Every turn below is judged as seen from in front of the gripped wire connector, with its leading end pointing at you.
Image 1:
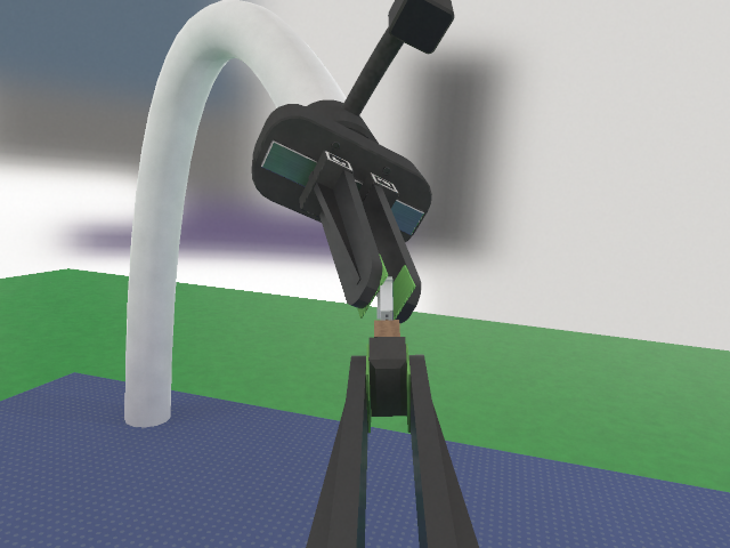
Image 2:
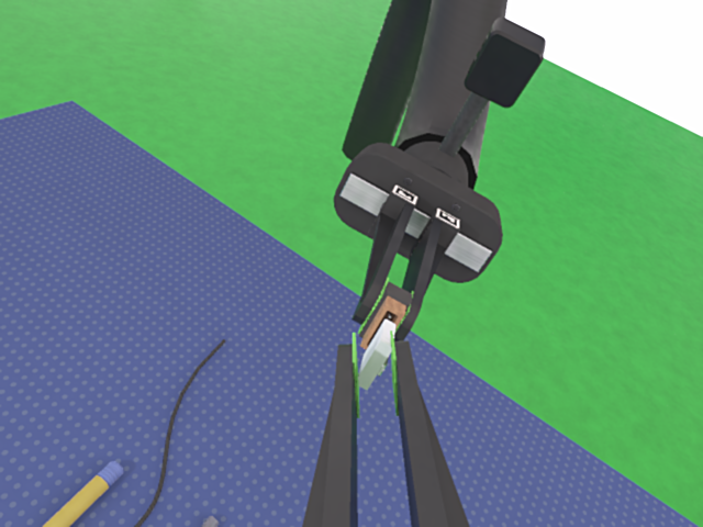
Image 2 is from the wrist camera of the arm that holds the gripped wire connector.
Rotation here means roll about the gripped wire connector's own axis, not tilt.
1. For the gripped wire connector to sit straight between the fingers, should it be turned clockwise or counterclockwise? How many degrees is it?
32 degrees clockwise
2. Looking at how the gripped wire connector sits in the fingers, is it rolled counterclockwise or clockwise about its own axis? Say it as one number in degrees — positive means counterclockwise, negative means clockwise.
+32
